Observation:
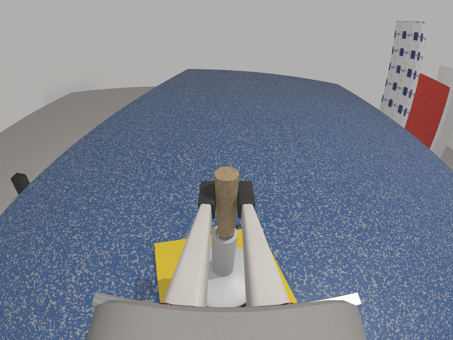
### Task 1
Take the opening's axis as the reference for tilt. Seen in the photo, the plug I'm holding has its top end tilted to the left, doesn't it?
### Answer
Yes
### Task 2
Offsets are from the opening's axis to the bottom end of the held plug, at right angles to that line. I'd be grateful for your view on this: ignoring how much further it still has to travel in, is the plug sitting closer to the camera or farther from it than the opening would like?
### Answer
closer
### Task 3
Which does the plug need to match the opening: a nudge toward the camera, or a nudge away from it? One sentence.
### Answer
It needs a nudge away from the camera.
